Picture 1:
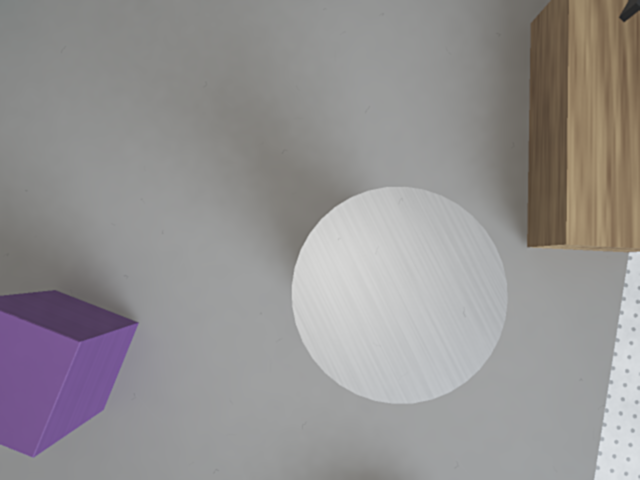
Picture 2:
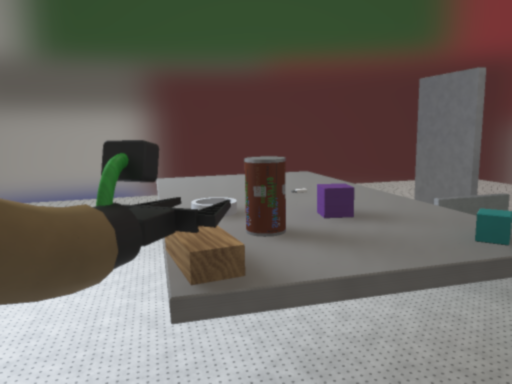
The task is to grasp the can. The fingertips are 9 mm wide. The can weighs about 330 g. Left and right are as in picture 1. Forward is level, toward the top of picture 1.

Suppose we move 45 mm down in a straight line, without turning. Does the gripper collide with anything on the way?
Yes.
